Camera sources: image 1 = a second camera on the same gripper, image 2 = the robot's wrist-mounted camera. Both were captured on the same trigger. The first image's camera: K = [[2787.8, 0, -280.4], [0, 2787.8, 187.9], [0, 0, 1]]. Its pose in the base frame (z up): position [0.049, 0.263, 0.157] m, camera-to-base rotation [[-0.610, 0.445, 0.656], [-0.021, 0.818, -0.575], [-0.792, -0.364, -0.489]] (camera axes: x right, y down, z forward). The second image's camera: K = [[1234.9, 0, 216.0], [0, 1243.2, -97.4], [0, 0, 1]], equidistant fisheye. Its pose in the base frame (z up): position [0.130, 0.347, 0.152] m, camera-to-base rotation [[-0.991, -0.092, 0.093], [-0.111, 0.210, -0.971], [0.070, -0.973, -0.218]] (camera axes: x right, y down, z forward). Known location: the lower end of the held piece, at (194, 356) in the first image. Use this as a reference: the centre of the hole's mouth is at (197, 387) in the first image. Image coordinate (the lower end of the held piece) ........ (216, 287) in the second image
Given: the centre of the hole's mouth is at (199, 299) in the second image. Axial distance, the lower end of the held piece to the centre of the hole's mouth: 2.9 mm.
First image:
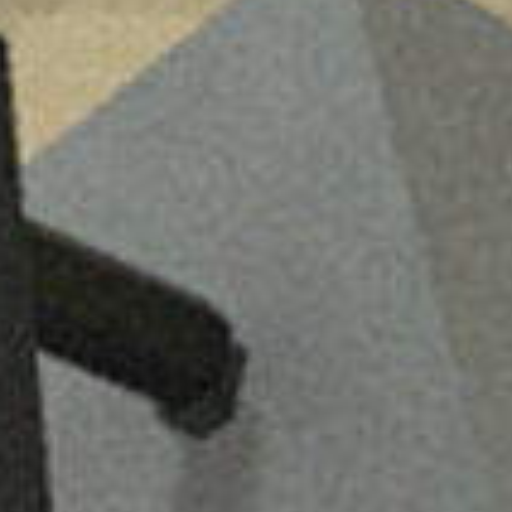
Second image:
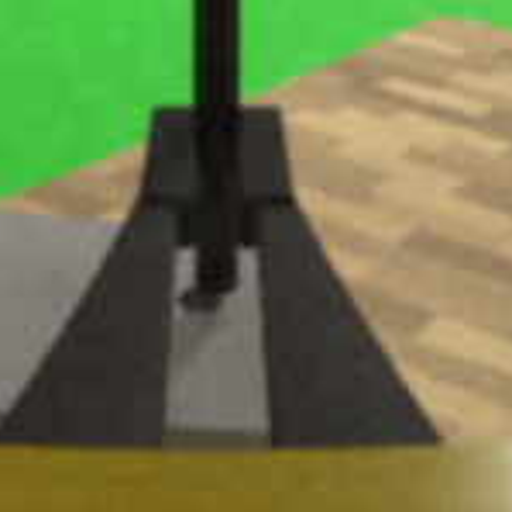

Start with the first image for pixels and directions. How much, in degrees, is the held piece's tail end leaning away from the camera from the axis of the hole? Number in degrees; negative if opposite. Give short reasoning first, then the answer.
Tip at (194, 356)
10 mm back along its center line: (59, 295)
If it were straight, that would be at (68, 297)
The difference has a component of 9.6 px farther from the camera
At about 10.65 px/mm, that's 9.6 / 10.65 = 0.9 mm
Its tail end leans asin(0.9 / 10) = 5° that way, so its tip points closer to the camera
So: 5
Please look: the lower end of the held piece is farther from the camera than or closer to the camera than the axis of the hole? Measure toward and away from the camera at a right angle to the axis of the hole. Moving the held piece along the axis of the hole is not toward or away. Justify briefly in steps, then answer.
The first image: tip at (194, 356), hole at (197, 387)
The second image: tip at (216, 287), hole at (199, 299)
Let g be the gap along the axis, d the offset away from the first image's camera, and s the offset downward in the first image
s ≈ -1.5 mm
In the first image it looks 0.9 mm out along the axis: 0.77 g + 0.64 d = 0.9
In the second image it looks 2.5 mm across the axis (right is positive): -0.68 d - 0.73 s = 2.5
Solving: g = 2.9 mm, d = -2.1 mm
So: closer
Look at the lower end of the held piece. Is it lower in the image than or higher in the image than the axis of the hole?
higher
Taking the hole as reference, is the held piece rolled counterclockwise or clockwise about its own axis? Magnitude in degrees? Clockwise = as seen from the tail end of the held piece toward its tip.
0°
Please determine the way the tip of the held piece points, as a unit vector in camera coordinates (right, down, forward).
[0.83, 0.37, 0.41]
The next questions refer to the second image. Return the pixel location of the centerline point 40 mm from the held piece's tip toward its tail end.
(216, 41)
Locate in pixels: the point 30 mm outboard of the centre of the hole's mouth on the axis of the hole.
(212, 126)
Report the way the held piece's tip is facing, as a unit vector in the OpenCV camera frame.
[0.00, 0.99, 0.16]
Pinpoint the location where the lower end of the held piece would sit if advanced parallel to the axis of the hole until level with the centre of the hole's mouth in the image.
(215, 302)
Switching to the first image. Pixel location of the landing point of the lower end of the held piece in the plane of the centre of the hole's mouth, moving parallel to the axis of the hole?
(229, 373)
